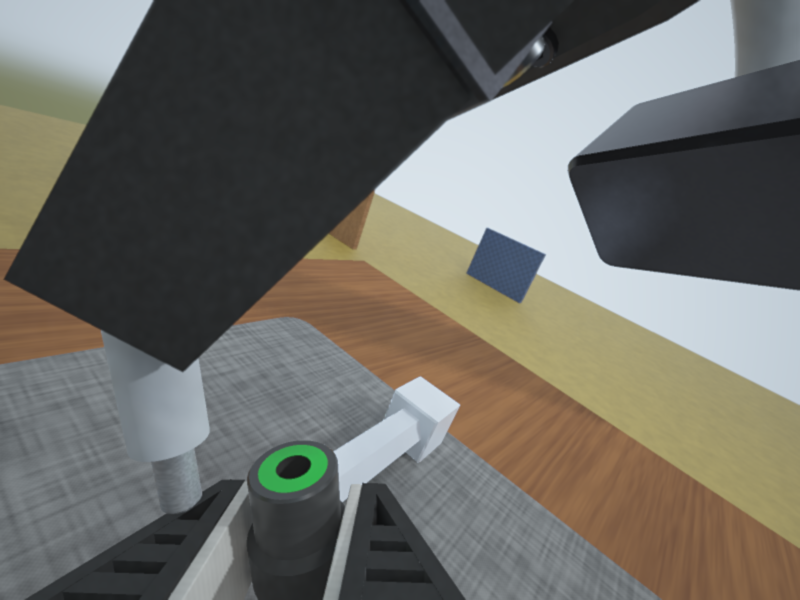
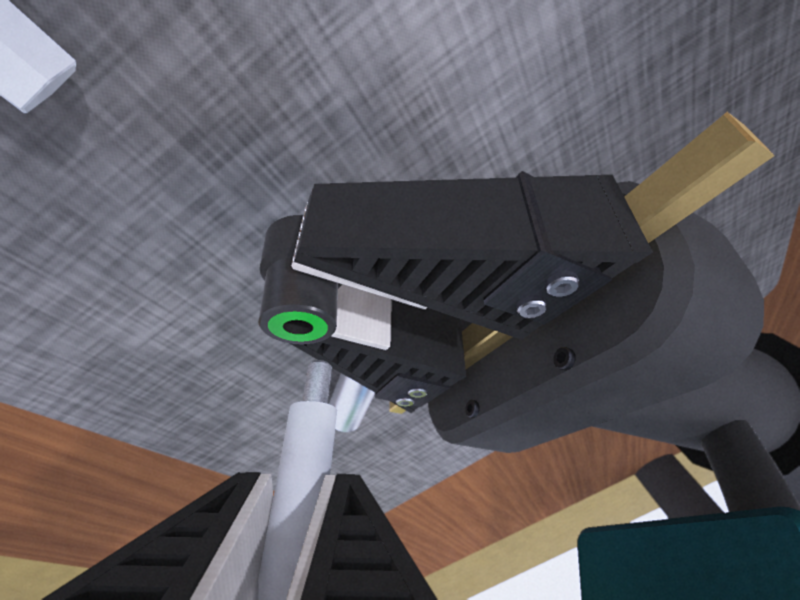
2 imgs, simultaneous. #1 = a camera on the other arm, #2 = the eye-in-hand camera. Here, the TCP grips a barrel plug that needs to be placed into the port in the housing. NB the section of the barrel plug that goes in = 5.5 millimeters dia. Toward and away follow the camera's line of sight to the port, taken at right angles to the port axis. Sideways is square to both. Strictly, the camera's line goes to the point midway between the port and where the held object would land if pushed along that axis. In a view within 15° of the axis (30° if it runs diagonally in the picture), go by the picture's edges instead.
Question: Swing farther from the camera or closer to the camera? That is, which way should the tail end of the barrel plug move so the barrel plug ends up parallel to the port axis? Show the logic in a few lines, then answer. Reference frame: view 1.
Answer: Tip at [182, 504]
20 mm back along its center line: [159, 382]
If it were straight, that would be at [157, 387]
The difference has a component of 5.5 px farther from the camera
At about 3.29 px/mm, that's 5.5 / 3.29 = 1.7 mm
Its tail end leans asin(1.7 / 20) = 5° that way, so its tip points closer to the camera
So: closer
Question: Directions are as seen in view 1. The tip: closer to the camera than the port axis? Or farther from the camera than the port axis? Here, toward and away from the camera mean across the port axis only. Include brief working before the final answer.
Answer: View 1: tip at [182, 504], port at [293, 466]
View 2: tip at [320, 363], port at [298, 327]
Let g be the gap along the axis, d the offset away from view 1's camera, and s the offset to the right in view 1
s ≈ -16.8 mm
In view 1 it looks -1.9 mm out along the axis: 0.78 g + 0.62 d + 0.09 s = -1.9
In view 2 it looks 5.9 mm across the axis (right is positive): -0.95 d - 0.31 s = 5.9
Solving: g = 0.1 mm, d = -0.7 mm
So: closer
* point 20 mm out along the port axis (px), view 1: [283, 362]
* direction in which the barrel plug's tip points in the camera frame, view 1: [0.03, 0.97, 0.23]
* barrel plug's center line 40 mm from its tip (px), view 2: [290, 569]
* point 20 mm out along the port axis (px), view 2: [288, 428]
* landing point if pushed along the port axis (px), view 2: [320, 362]
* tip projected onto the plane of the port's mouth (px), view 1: [182, 505]
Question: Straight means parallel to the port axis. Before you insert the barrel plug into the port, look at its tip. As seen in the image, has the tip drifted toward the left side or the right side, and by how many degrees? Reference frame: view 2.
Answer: The right side, 5 degrees
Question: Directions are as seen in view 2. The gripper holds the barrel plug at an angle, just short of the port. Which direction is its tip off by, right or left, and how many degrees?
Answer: Right, 5 degrees
